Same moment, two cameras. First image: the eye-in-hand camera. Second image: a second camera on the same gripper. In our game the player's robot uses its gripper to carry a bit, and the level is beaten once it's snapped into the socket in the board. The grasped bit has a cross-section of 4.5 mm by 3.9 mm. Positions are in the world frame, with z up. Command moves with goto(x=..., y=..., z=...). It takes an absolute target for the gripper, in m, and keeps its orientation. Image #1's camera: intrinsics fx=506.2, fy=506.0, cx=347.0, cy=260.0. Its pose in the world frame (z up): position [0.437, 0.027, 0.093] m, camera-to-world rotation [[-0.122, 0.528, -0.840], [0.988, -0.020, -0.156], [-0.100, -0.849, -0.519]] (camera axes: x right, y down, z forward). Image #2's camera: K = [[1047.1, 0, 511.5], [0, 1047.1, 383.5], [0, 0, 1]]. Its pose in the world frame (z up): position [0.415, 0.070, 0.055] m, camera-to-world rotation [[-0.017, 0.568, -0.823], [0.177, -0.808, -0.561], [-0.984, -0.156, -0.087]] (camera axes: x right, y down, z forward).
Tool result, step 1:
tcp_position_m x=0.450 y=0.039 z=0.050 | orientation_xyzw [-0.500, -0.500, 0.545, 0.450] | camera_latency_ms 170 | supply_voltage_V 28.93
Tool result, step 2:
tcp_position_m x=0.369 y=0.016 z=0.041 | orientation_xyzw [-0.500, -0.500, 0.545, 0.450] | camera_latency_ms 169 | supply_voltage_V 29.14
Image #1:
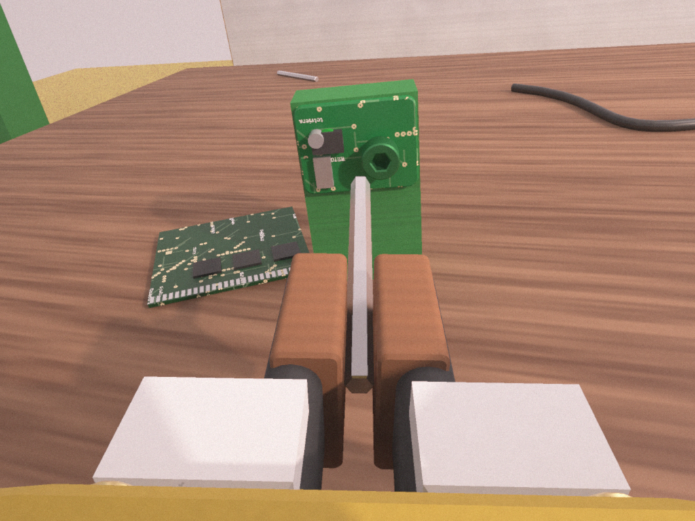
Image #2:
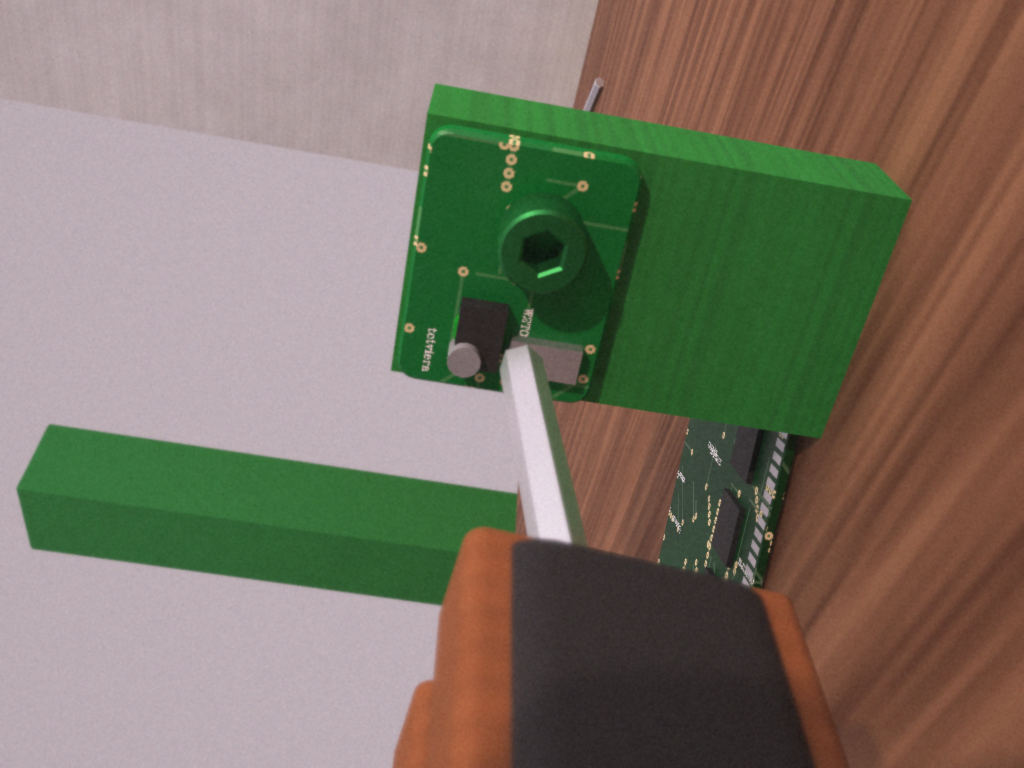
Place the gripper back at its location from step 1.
goto(x=0.450, y=0.039, z=0.050)
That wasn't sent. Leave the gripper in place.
goto(x=0.369, y=0.016, z=0.041)
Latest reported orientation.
[-0.500, -0.500, 0.545, 0.450]
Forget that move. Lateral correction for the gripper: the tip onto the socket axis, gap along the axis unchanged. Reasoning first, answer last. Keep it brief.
Now at x=0.369 y=0.016 z=0.041
Move by x=0.000 y=0.005 z=-0.002
x: 0.369 + 0.000 = 0.369
y: 0.016 + 0.005 = 0.021
z: 0.041 - 0.002 = 0.039
Final answer: goto(x=0.369, y=0.021, z=0.039)
